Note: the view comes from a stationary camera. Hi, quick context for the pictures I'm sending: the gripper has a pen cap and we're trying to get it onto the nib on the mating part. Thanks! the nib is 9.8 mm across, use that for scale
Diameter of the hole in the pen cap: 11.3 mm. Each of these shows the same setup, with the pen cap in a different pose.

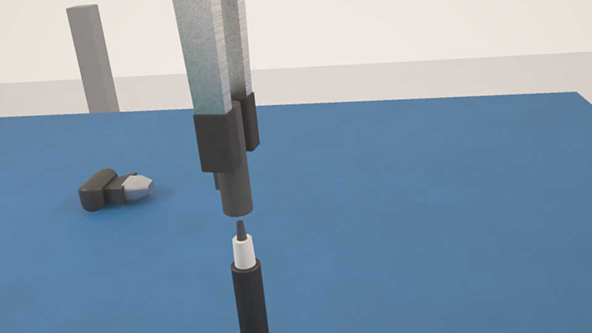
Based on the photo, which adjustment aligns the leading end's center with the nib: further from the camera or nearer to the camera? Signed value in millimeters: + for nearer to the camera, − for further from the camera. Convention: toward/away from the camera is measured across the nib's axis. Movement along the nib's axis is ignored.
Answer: 0.0

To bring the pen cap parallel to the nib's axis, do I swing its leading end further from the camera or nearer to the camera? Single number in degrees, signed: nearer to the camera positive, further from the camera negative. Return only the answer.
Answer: 0.0

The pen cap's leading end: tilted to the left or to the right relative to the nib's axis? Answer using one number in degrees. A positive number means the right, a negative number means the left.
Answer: 0.0
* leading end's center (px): (238, 210)

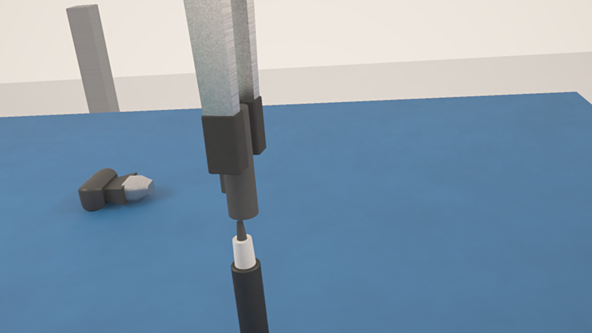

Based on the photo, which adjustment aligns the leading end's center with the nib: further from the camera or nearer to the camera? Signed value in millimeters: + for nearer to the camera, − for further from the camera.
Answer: -1.0

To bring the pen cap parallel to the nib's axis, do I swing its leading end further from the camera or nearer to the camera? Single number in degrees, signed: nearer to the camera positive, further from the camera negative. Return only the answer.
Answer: -1.8

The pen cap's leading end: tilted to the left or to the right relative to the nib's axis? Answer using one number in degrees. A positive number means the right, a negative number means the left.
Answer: -1.0
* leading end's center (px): (243, 213)

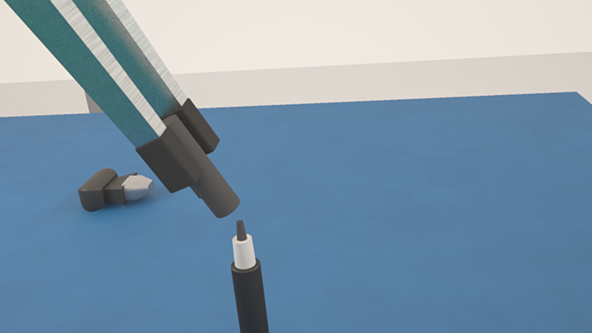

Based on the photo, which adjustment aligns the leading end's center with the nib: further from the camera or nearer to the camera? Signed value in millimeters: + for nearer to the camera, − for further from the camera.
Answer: 6.8

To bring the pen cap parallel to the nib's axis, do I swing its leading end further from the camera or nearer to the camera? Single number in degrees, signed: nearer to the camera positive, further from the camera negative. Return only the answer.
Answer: 1.9

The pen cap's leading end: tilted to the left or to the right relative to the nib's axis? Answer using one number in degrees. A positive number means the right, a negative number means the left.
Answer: 26.6
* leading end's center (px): (228, 208)

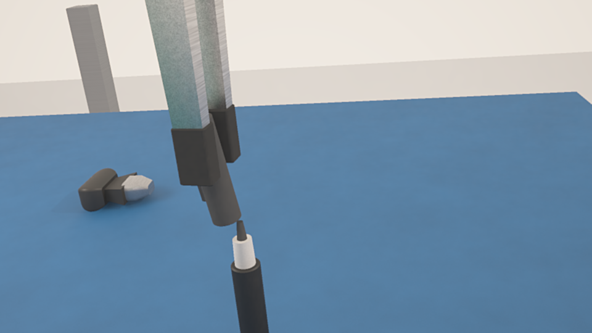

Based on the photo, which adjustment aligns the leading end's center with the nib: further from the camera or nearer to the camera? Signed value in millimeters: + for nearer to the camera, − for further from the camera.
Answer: 2.6

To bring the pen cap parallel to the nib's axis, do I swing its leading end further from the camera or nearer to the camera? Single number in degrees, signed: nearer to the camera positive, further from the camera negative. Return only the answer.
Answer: 1.1

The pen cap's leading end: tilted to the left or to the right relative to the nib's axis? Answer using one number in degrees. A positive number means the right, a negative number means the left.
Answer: 8.0
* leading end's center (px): (227, 218)

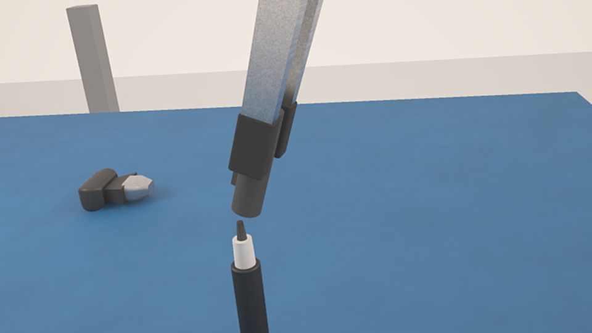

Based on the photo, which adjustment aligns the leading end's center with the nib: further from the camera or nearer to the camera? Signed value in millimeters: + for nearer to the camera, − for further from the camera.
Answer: -1.8

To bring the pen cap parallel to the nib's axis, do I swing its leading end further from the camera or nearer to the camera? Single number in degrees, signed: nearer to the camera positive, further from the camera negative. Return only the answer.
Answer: 7.3

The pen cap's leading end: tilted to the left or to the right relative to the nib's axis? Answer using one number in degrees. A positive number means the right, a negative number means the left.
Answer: -16.6
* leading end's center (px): (246, 209)

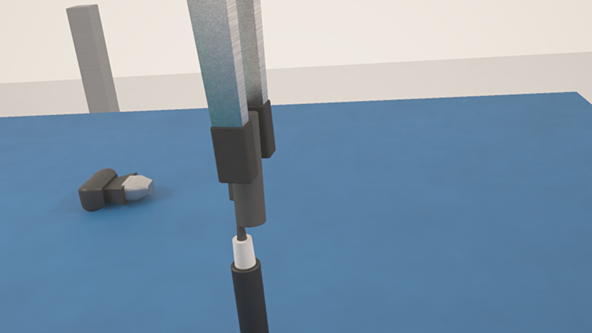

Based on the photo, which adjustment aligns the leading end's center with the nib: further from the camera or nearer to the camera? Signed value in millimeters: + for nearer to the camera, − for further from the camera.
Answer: -3.6

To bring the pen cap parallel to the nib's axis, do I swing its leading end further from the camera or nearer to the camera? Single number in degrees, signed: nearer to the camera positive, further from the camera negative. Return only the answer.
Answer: -5.8

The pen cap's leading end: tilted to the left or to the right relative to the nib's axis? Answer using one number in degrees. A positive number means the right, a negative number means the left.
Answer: -2.2
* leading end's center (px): (251, 221)

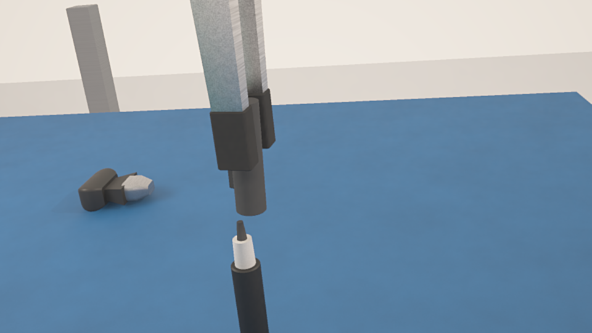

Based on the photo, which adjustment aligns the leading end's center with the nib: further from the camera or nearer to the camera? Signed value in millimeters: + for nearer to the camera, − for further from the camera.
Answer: -4.3

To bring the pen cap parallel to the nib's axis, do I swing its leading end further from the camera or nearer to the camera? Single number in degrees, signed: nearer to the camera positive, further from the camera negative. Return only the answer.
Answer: -1.0

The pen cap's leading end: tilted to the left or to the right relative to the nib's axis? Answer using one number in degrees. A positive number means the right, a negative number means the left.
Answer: -2.0
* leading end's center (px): (251, 209)

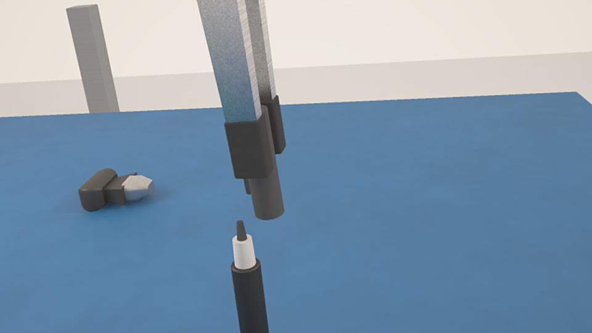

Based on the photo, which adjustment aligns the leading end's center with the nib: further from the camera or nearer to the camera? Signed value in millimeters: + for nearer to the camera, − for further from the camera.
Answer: 0.1

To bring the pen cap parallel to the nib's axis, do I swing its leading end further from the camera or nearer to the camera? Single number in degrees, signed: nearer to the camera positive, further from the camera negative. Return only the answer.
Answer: 1.2

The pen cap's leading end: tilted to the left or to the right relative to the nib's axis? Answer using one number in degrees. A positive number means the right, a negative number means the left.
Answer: 3.4
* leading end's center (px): (269, 212)
